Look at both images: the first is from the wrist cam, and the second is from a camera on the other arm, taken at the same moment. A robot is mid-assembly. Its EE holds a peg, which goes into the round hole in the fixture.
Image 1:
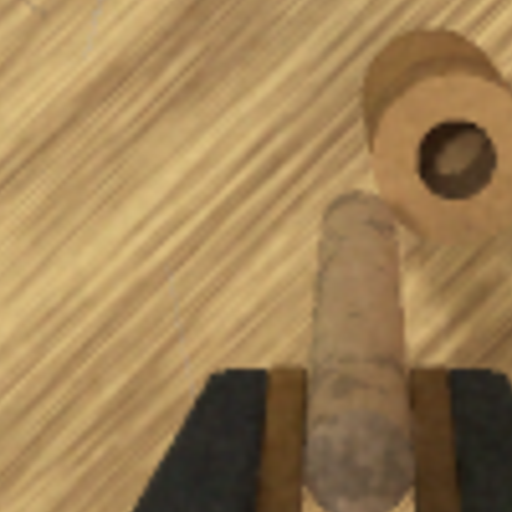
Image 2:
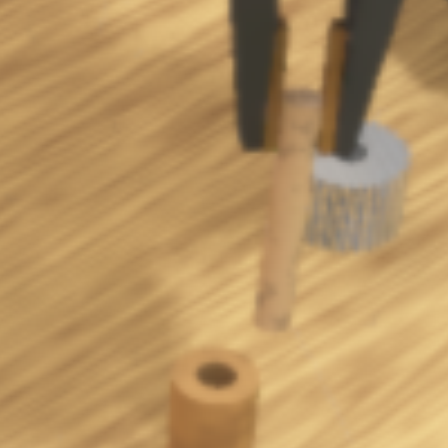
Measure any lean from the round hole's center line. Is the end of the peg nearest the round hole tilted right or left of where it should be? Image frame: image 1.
right
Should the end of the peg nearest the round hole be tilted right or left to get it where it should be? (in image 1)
left
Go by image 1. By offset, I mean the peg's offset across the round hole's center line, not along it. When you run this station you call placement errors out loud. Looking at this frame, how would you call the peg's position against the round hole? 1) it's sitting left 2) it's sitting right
1
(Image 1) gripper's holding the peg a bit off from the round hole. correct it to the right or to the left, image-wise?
to the right
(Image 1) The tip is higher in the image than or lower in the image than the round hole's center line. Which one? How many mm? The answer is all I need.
lower, 3.1 mm
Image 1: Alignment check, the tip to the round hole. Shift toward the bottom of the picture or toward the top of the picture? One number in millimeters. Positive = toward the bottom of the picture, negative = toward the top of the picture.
-3.1
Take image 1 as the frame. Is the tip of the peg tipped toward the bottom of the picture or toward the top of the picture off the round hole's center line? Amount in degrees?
up, 3°
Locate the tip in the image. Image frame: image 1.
(358, 228)
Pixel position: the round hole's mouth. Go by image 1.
(456, 159)
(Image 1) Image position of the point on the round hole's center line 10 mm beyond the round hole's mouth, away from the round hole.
(470, 193)
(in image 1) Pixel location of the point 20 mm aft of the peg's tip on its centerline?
(358, 346)
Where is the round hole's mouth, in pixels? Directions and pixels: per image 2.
(216, 375)
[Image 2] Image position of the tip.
(271, 321)
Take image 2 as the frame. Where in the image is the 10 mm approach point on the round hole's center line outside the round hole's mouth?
(221, 316)
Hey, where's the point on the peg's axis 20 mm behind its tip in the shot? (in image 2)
(289, 193)
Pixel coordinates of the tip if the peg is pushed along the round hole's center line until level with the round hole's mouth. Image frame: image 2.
(267, 361)
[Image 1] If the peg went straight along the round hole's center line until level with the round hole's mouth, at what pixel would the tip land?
(355, 202)
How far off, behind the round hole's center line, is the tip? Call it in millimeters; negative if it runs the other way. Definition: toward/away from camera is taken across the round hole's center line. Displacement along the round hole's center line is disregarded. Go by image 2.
4.0
